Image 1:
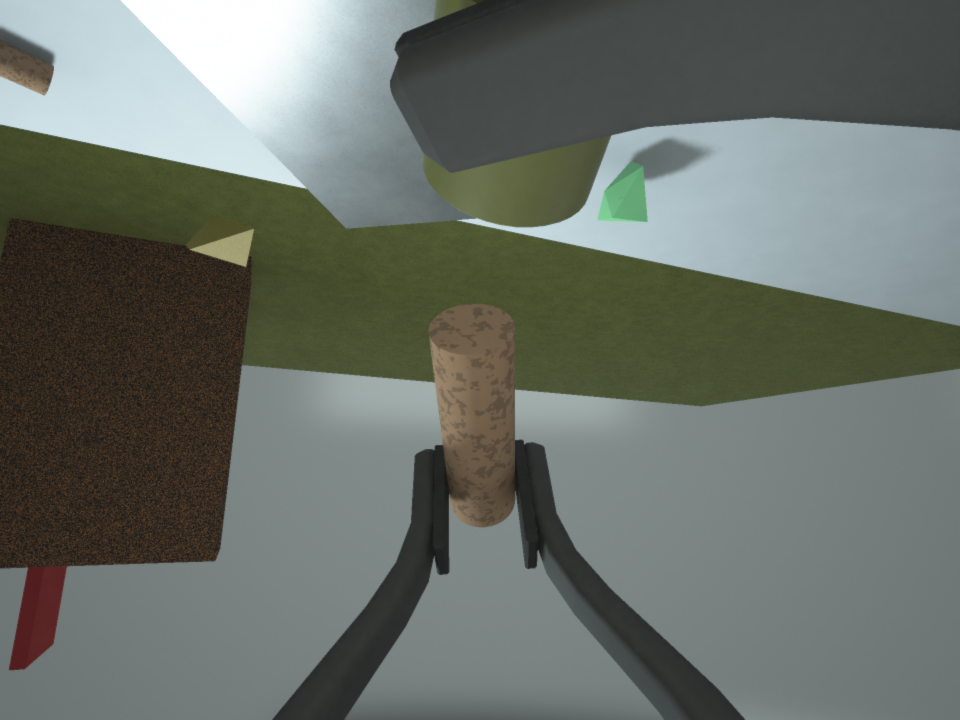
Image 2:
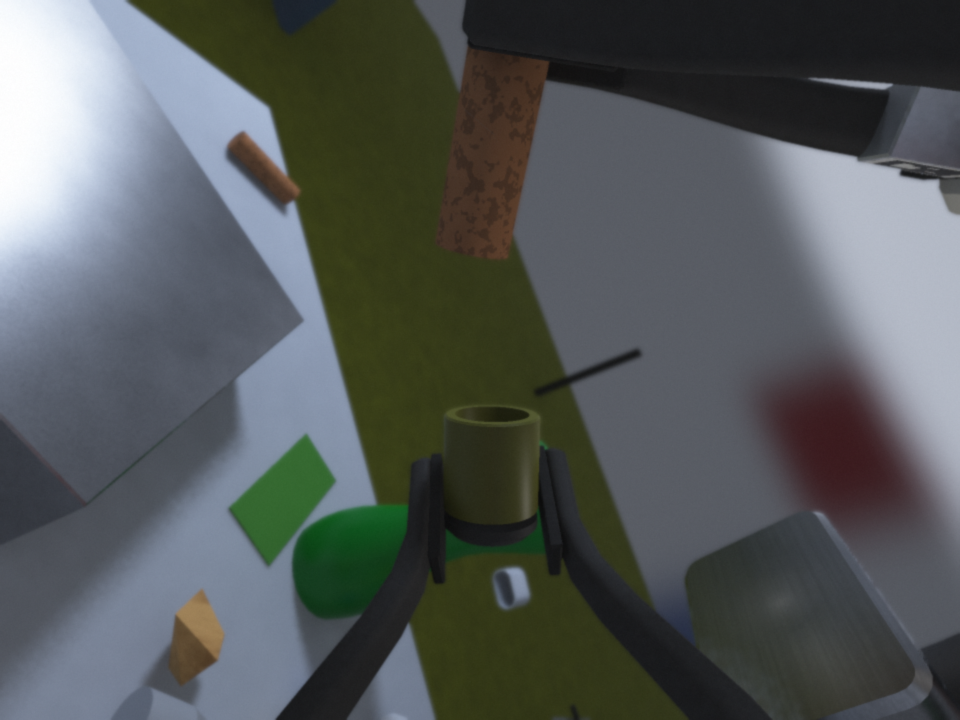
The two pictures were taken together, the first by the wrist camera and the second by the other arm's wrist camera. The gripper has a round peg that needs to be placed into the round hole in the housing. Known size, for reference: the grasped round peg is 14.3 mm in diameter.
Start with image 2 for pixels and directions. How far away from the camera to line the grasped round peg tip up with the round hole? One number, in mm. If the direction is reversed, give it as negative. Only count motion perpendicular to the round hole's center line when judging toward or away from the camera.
-0.5
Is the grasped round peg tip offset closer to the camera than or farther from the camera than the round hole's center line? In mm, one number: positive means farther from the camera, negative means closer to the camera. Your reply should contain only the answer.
0.5
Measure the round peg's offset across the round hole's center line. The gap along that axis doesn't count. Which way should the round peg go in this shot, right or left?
It should go right.
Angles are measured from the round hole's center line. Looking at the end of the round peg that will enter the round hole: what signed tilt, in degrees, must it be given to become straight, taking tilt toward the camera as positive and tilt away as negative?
14°
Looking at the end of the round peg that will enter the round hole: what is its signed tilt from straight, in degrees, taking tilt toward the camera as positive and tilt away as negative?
-14°
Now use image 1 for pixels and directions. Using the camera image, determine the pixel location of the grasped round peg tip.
(471, 327)
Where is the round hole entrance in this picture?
(506, 174)
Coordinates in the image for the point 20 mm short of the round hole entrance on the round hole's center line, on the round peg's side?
(479, 296)
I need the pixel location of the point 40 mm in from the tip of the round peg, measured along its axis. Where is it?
(481, 480)
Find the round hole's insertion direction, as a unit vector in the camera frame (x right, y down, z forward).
[0.15, -0.60, -0.79]
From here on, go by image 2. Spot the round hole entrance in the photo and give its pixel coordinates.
(492, 413)
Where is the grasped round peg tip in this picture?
(471, 249)
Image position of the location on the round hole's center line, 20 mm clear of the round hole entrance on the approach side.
(494, 313)
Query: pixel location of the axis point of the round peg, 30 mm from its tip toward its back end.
(503, 79)
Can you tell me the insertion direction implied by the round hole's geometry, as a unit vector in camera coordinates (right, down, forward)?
[-0.02, 0.99, 0.11]
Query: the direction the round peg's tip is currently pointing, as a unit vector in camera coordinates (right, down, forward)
[-0.19, 0.92, 0.35]
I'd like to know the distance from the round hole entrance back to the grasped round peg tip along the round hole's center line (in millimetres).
32.2 mm
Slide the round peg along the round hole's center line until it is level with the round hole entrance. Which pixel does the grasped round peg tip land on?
(469, 412)
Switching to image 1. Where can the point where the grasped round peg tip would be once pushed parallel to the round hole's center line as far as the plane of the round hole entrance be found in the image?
(510, 152)
